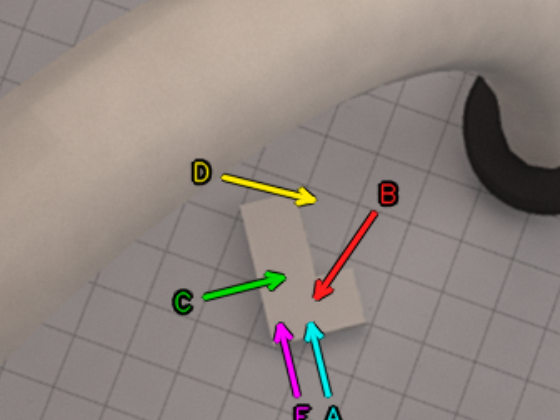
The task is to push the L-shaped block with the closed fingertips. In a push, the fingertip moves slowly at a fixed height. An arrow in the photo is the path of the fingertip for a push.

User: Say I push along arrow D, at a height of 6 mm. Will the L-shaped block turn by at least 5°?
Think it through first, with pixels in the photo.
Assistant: The push goes from (224, 177) to (312, 199).
In the photo, it goes mostly right.
The center of mass is at (297, 276).
The push's line passes above the center of mass.
Pushing right, above the center of mass, turns it clockwise.
Answer: Yes
